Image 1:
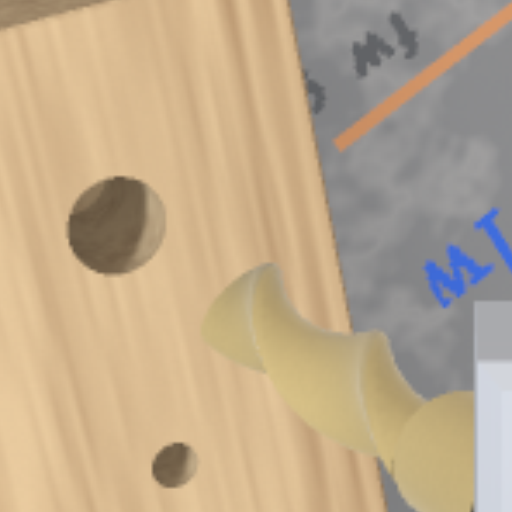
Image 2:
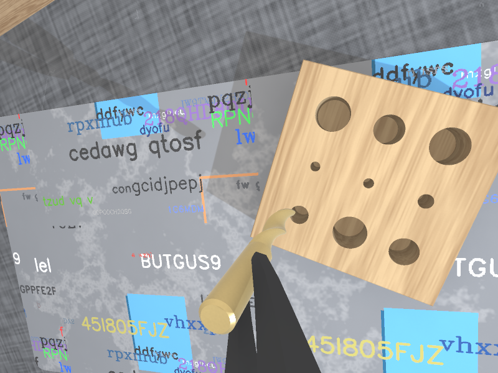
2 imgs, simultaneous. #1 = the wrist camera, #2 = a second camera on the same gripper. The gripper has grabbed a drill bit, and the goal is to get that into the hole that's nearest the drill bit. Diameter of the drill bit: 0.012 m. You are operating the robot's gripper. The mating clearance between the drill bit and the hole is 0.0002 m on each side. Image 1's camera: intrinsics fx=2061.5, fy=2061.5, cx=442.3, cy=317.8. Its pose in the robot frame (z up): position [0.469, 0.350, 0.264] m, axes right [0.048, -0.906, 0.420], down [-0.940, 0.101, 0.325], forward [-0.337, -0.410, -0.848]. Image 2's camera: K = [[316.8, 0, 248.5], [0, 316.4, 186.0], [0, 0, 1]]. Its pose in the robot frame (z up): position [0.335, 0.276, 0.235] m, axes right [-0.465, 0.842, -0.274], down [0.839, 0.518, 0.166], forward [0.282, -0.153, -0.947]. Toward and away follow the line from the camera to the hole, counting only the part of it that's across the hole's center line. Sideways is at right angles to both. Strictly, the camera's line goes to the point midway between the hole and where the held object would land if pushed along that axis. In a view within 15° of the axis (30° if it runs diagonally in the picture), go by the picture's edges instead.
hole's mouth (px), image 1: [117, 226]
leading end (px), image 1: [240, 303]
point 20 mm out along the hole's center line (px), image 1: [168, 277]
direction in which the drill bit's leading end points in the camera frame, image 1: [-0.42, -0.25, 0.87]
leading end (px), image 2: [285, 213]
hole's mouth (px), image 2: [299, 214]
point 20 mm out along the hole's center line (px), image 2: [294, 223]
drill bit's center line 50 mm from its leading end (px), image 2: [262, 248]
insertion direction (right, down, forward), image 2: [0.27, -0.17, 0.95]
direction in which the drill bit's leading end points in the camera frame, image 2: [0.31, -0.23, 0.92]
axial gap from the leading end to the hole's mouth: 22 mm
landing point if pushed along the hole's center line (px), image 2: [291, 204]
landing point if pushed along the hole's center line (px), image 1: [179, 245]
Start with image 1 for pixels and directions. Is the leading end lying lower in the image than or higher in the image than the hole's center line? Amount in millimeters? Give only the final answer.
lower, 4 mm
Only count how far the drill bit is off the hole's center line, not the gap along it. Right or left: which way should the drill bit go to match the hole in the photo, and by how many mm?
Left, 8 mm
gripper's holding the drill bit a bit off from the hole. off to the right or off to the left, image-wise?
to the right
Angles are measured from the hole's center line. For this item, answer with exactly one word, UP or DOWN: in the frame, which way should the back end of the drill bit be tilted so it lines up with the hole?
DOWN
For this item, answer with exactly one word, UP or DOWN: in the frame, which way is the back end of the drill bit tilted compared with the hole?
UP
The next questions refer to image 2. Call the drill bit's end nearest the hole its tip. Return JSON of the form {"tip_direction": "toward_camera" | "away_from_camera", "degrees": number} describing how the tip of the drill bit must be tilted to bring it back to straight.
{"tip_direction": "away_from_camera", "degrees": 5}
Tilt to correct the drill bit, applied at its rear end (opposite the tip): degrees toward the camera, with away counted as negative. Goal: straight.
5°
